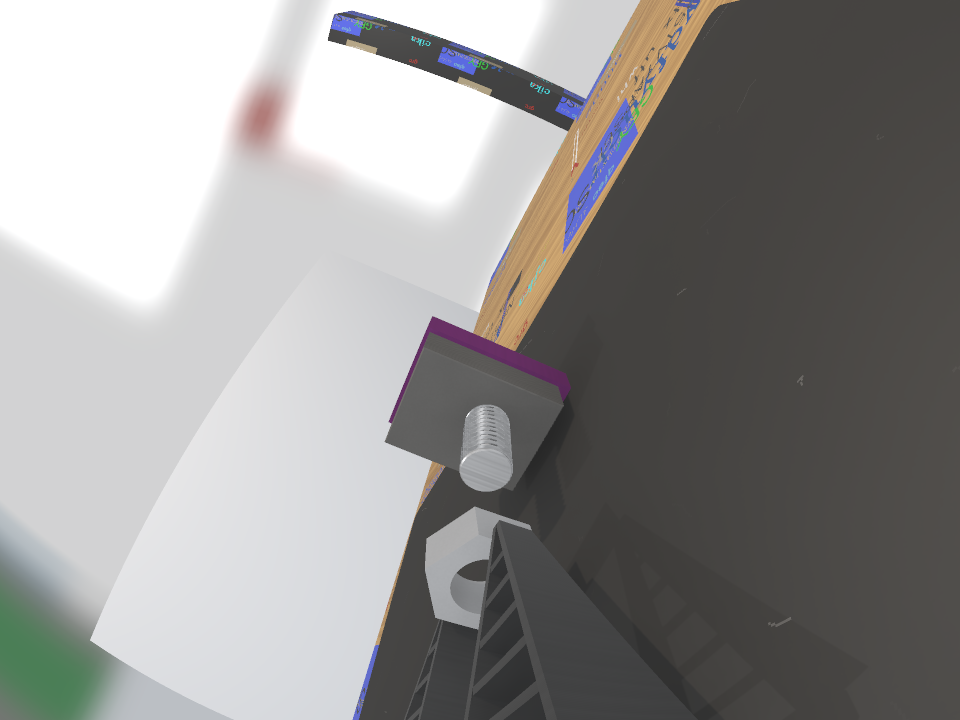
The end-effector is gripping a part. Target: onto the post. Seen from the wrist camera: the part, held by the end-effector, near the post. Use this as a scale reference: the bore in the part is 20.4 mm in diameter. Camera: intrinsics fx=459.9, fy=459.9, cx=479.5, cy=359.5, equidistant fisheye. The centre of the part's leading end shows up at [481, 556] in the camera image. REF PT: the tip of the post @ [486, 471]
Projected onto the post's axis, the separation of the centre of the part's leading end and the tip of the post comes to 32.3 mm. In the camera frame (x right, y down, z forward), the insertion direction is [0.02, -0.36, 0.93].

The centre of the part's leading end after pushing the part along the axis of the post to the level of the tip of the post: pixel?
[483, 494]
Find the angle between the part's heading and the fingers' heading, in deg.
13.5°
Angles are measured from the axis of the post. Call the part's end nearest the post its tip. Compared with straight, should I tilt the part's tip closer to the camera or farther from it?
Closer to the camera.
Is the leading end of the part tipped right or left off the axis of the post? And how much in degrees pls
left, 5.4°
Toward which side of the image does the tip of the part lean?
Left
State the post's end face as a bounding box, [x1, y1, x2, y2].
[460, 450, 511, 491]
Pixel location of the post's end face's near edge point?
[486, 450]
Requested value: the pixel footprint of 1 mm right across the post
2.8
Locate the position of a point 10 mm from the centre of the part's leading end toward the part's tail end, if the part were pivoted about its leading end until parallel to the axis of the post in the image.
[480, 579]
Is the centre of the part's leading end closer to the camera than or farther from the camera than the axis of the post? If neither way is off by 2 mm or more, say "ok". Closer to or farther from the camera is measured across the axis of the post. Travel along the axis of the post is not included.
farther
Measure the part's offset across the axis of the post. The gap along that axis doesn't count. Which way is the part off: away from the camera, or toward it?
away
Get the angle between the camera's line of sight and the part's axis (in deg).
33.8°
